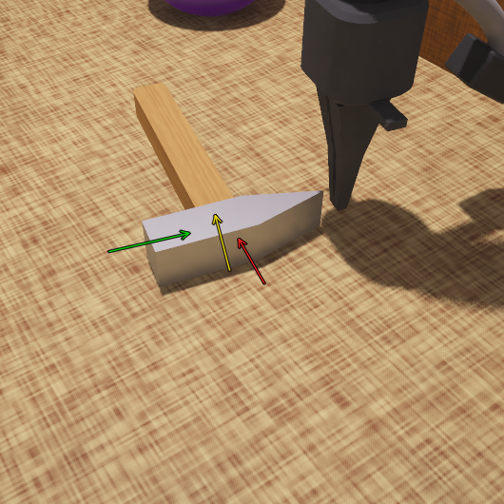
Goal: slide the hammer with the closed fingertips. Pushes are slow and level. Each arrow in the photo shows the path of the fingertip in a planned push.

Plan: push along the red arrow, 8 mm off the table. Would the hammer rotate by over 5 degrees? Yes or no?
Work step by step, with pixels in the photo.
The push goes from [264, 283] to [238, 239].
In the photo, it goes mostly up.
The center of mass is at [217, 227]. Projected to the push's height, it's at [218, 235].
The push's line passes right of the center of mass.
Pushing up, right of the center of mass, turns it counterclockwise.
Answer: Yes
